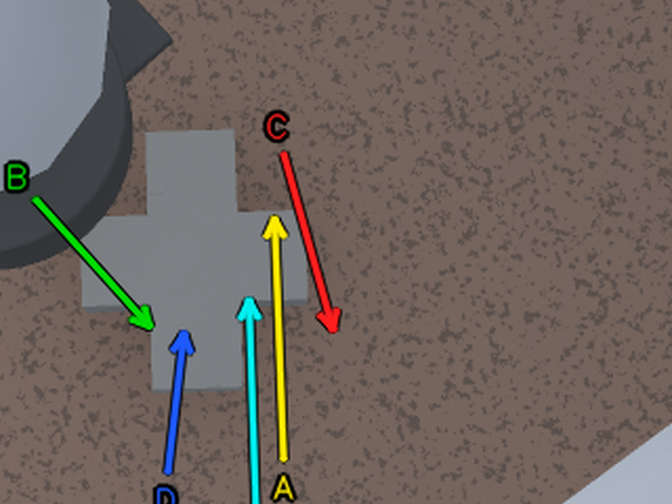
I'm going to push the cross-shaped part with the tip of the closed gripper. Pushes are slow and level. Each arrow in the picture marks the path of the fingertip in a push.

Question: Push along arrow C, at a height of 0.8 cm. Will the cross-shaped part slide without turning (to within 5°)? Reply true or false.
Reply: false
